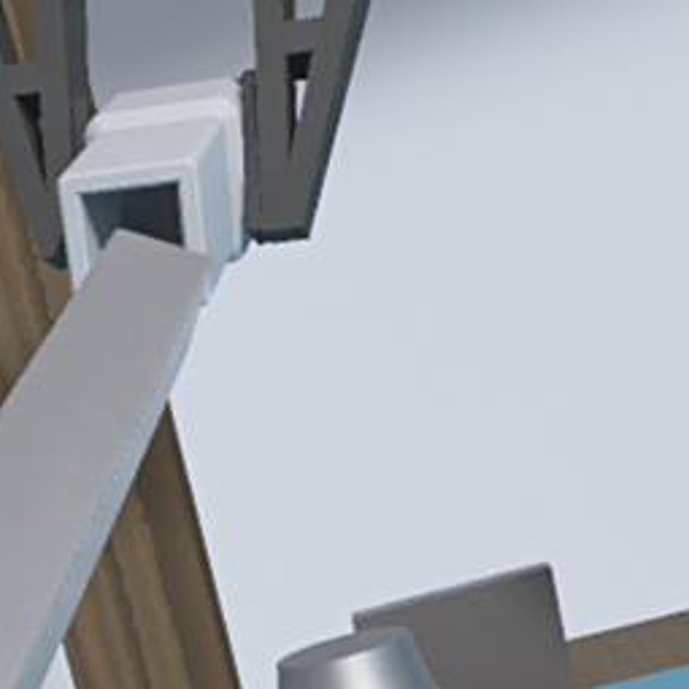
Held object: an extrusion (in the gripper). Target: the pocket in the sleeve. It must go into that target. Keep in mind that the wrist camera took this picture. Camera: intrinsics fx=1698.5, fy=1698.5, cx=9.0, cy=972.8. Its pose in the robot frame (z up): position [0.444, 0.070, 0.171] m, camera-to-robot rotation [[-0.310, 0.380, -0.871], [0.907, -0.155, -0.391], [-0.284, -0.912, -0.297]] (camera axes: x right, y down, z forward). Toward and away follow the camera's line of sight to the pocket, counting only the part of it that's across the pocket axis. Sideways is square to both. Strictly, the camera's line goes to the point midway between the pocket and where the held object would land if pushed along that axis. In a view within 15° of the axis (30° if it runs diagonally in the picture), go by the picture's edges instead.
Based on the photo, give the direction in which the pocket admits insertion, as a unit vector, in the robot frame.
[-0.97, 0.00, 0.25]
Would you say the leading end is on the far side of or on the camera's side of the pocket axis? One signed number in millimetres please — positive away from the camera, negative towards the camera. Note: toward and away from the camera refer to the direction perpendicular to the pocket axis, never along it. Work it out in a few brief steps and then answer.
Leading end at (150, 294), pocket at (133, 242)
Gap along the axis ≈ 17.8 mm
Pushed straight in, it lands at (178, 245)
Its miss has a component of 23.6 px towards the camera
Scale that way ≈ 9.83 px/mm
Offset = 23.6 / 9.83 = 2.4 mm
Answer: -2.4
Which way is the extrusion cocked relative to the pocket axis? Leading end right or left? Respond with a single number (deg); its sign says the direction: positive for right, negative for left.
-1
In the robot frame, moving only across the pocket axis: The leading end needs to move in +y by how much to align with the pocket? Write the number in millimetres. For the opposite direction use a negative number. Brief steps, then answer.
Move right ≈ -4.2 mm, along [-0.20, 0.63, -0.75]
Move away from the camera ≈ 2.4 mm, along [-0.16, -0.78, -0.61]
y: -4.2 × 0.63 + 2.4 × -0.78 = -4.5 mm
Answer: -4.5
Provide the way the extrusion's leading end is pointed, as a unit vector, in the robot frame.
[-0.96, 0.00, 0.27]
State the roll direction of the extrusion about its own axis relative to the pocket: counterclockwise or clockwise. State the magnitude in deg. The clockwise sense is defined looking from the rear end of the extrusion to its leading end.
23° clockwise
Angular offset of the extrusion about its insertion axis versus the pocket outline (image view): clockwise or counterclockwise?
clockwise
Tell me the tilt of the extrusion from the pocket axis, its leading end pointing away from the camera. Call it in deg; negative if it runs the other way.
-1
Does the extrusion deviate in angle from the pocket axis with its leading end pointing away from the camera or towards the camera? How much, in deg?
1° towards
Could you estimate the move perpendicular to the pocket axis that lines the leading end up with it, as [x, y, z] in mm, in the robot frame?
[0.4, -4.5, 1.7]
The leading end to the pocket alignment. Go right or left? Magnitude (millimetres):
4.2 mm left
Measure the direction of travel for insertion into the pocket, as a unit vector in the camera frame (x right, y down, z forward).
[0.23, -0.60, 0.77]
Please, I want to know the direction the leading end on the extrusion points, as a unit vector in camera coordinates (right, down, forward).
[0.22, -0.61, 0.76]
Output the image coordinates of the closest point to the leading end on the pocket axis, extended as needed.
(102, 291)
